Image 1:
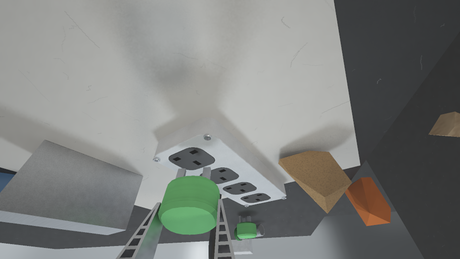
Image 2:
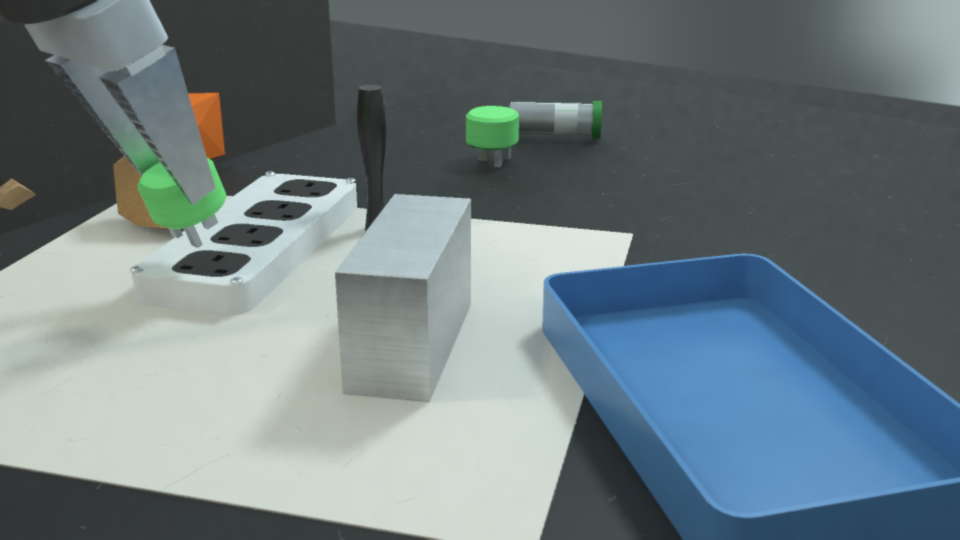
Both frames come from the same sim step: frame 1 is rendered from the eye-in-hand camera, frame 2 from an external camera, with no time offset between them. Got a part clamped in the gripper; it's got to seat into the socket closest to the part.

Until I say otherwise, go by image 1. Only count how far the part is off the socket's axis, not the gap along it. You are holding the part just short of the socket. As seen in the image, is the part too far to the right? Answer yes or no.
Yes
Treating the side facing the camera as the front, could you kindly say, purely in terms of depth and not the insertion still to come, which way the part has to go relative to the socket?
Toward the back
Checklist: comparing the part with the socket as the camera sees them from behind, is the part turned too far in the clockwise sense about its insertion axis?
Yes
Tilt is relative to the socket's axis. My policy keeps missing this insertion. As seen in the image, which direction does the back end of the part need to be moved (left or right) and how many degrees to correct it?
Right, 3 degrees
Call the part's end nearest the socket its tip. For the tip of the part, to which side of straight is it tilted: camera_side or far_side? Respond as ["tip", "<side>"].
["tip", "far_side"]
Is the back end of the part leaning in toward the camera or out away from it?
toward
